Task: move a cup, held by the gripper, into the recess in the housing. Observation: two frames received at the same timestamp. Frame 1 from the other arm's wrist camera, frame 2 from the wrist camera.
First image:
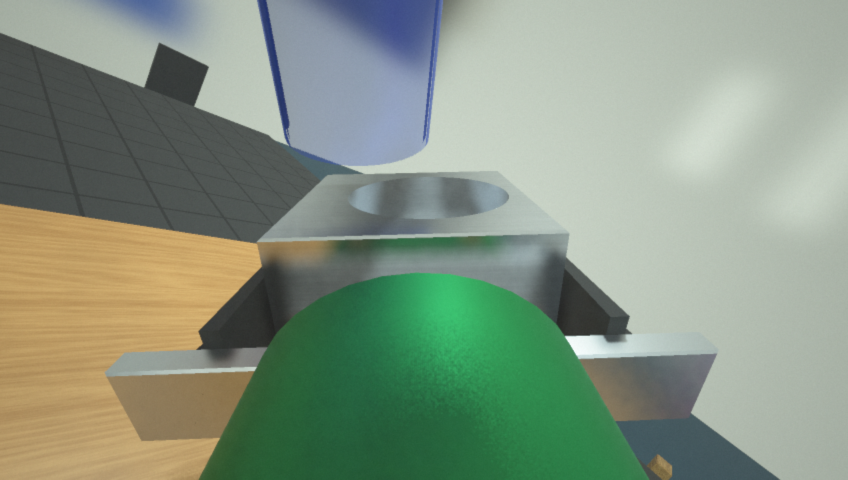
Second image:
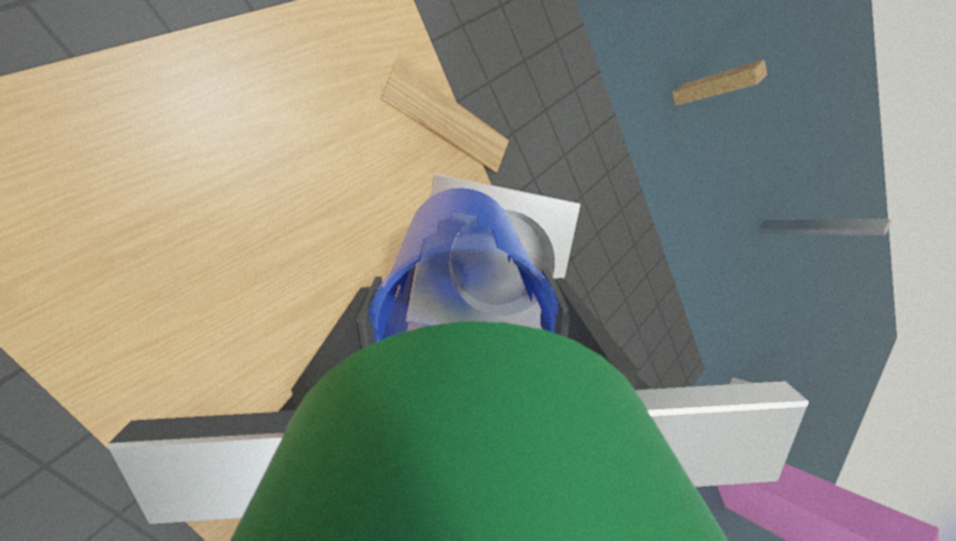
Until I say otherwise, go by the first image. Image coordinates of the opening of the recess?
(428, 193)

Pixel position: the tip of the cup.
(358, 132)

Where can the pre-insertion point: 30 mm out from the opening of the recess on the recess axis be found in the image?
(426, 93)

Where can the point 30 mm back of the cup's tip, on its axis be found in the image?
(354, 24)

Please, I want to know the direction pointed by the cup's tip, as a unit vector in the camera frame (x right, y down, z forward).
[-0.08, 0.77, 0.64]

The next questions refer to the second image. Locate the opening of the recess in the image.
(502, 263)

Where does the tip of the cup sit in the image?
(461, 240)

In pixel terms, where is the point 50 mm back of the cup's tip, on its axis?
(463, 292)

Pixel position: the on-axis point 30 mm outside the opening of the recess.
(509, 268)

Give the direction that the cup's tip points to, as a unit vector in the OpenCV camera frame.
[-0.05, -0.40, 0.91]

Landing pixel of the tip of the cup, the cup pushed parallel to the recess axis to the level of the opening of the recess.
(461, 239)

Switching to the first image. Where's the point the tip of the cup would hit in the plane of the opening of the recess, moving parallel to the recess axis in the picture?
(363, 189)

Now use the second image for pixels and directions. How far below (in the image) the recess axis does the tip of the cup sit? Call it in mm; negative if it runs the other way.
-11

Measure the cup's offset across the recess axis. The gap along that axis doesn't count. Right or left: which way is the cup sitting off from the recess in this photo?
left

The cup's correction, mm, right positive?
20 mm

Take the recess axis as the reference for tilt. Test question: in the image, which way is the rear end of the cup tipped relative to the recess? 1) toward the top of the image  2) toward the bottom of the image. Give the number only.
2

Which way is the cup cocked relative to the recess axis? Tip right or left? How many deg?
left, 1.1°

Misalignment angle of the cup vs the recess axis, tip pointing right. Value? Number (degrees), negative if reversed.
-1.1

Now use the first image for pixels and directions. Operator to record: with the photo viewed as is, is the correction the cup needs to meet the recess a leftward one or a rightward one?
Rightward

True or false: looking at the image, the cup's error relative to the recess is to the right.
False

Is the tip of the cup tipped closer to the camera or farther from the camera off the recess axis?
farther
